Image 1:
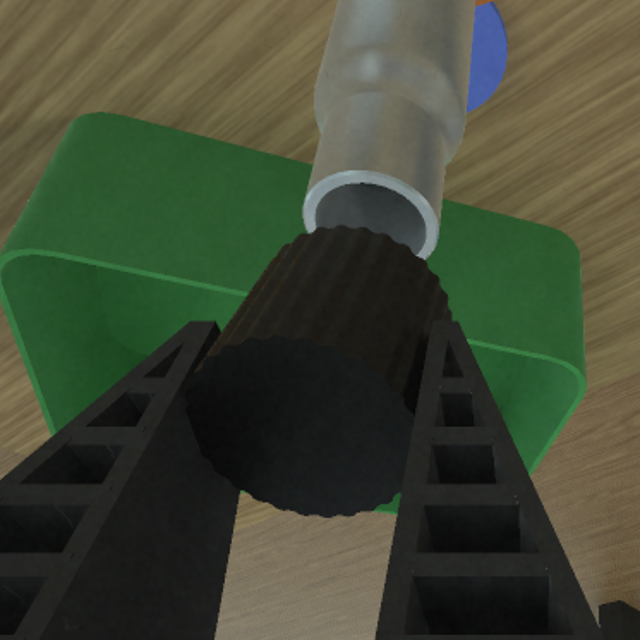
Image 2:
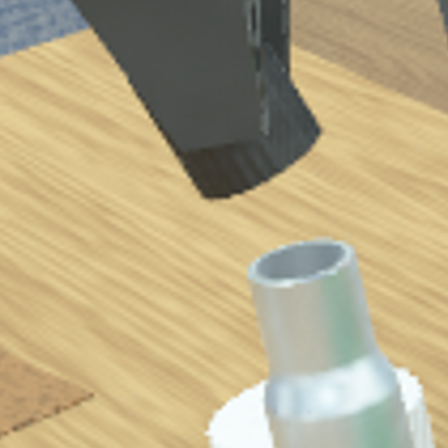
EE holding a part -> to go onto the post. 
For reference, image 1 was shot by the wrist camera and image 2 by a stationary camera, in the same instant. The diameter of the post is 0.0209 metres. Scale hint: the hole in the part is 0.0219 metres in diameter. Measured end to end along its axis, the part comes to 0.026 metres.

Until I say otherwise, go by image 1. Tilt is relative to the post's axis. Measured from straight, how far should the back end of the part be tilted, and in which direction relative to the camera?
16°, away from the camera
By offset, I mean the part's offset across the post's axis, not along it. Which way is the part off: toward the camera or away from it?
Toward the camera, 4 mm.
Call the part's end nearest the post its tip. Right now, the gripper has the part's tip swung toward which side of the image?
Right
